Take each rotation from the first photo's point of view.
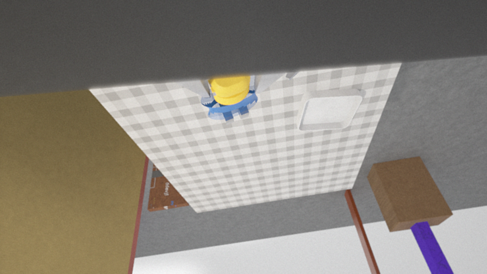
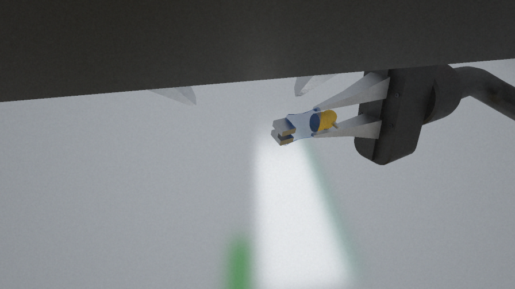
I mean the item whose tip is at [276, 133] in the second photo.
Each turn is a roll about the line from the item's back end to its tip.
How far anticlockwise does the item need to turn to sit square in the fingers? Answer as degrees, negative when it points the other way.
-16.1

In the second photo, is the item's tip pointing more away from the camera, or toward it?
Toward
